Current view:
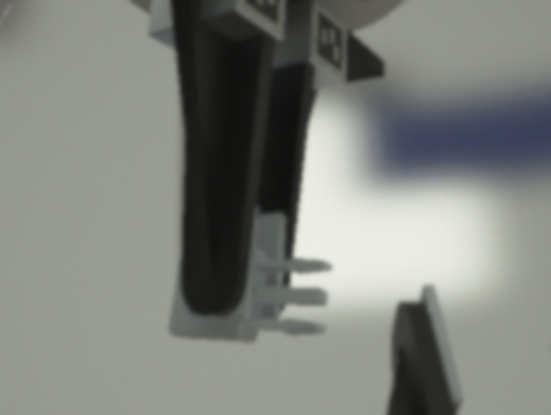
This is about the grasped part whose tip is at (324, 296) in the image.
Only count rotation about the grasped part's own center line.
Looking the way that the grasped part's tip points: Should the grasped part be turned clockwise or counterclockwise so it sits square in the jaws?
clockwise
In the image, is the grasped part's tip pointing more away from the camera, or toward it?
toward
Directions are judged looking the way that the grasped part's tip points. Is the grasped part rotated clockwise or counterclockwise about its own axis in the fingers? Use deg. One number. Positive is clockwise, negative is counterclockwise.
-7.2
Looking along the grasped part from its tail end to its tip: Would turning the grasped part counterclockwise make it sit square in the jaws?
no
